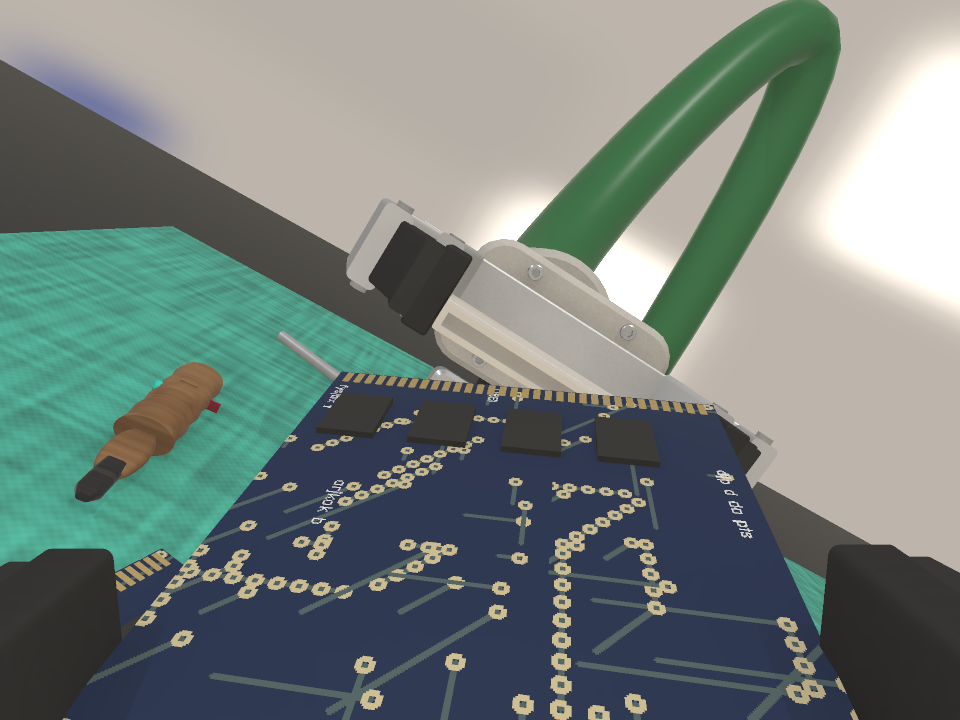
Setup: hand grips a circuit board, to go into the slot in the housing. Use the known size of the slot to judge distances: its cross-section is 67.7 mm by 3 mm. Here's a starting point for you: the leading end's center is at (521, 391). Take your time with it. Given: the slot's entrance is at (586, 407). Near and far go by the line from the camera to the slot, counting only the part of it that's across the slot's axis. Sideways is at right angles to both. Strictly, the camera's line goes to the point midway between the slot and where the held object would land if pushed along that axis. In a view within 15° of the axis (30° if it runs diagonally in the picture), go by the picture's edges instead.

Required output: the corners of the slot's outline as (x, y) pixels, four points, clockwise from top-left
(448, 312), (725, 486), (717, 498), (440, 325)
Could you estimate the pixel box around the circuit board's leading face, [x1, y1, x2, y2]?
[348, 371, 705, 412]
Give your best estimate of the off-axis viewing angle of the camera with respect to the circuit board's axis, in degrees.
27°
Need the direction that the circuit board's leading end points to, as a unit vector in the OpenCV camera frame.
[0.13, -0.39, 0.91]
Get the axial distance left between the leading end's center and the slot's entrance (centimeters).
1.32 cm
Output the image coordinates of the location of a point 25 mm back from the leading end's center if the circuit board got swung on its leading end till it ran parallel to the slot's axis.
(533, 434)
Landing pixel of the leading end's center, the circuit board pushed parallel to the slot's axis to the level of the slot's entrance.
(516, 375)
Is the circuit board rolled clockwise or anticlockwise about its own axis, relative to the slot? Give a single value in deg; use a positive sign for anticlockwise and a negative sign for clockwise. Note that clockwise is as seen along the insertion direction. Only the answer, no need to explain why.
30
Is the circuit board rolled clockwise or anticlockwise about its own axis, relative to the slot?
anticlockwise
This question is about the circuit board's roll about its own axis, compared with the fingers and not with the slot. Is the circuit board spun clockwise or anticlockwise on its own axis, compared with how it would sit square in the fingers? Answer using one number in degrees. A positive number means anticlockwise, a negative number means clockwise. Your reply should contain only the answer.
-2
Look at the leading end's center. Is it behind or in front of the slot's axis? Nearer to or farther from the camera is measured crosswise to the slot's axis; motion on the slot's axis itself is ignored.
in front
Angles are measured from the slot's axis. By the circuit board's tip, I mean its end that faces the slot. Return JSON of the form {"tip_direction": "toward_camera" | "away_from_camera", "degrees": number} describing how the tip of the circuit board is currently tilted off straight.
{"tip_direction": "toward_camera", "degrees": 8}
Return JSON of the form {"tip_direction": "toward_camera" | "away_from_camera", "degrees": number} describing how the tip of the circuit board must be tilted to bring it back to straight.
{"tip_direction": "away_from_camera", "degrees": 8}
